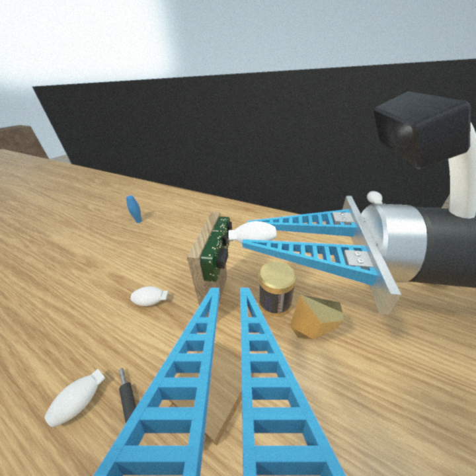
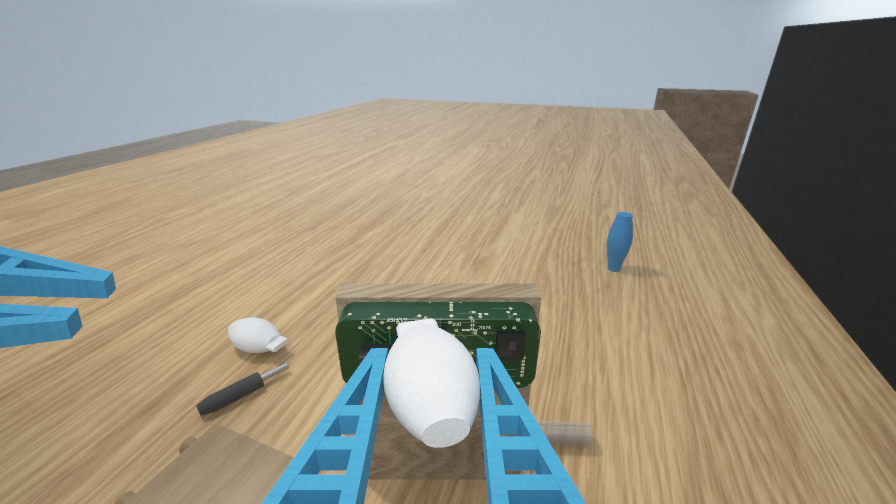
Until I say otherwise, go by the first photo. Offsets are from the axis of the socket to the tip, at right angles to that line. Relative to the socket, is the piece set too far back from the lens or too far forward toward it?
Too far forward toward the lens, 3.9 mm.
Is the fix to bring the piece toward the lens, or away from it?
Away from the lens, 3.9 mm.
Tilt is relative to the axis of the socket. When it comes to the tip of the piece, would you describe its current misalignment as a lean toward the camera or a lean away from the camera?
Toward
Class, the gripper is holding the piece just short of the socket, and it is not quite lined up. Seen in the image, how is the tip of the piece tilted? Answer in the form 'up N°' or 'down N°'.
down 9°
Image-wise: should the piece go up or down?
Down
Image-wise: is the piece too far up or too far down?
Too far up
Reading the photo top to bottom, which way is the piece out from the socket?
Toward the top
